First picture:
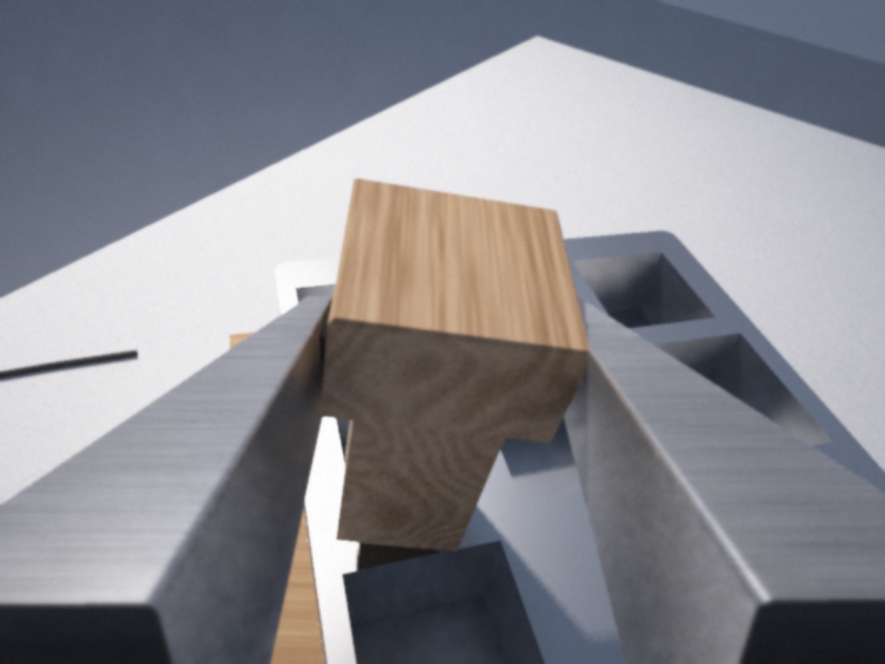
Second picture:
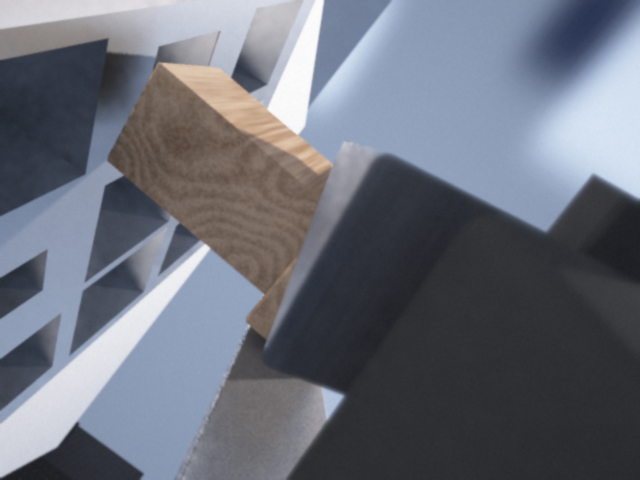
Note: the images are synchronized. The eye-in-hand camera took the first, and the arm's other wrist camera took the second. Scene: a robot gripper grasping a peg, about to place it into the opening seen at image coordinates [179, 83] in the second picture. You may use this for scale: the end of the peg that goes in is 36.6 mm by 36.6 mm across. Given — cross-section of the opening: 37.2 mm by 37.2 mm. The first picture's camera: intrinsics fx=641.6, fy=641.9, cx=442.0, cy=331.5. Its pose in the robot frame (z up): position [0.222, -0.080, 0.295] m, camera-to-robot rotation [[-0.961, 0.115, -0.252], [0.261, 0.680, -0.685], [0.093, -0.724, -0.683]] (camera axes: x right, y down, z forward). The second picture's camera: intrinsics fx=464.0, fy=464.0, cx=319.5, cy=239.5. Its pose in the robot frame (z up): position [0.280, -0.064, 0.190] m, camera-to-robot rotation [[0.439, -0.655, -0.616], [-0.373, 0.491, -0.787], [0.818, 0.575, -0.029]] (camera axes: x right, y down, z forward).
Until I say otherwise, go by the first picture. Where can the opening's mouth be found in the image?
(394, 446)

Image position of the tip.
(398, 494)

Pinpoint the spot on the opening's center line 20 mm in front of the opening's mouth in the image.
(397, 411)

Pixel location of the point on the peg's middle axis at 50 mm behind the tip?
(425, 393)

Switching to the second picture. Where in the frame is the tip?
(163, 109)

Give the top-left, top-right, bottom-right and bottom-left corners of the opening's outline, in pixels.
(159, 47), (219, 32), (194, 109), (137, 135)

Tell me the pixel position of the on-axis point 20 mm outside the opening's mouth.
(221, 112)

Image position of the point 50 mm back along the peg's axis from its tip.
(276, 205)

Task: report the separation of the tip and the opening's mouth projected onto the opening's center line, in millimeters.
12.4 mm

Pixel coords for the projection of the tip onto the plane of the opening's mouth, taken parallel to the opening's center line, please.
(133, 88)

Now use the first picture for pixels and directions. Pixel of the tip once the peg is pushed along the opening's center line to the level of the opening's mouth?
(397, 514)

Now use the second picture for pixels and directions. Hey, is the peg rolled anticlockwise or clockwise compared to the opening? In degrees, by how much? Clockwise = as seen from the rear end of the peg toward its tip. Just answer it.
Clockwise, 15 degrees

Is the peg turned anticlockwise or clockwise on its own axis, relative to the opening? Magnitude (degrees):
Clockwise, 15 degrees

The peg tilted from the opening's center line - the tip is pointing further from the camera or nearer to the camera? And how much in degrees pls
Nearer, 1 degree

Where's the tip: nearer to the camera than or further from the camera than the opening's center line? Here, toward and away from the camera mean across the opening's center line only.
Nearer

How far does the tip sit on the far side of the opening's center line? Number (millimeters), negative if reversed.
-25.5

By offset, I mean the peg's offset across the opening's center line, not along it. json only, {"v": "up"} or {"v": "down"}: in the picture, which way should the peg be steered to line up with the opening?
{"v": "up"}

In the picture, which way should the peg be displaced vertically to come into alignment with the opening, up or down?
Up

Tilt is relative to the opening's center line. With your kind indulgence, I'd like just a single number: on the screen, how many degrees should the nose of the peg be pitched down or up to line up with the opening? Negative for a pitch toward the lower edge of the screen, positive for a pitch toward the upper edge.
-5°

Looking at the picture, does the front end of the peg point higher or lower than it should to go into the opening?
higher
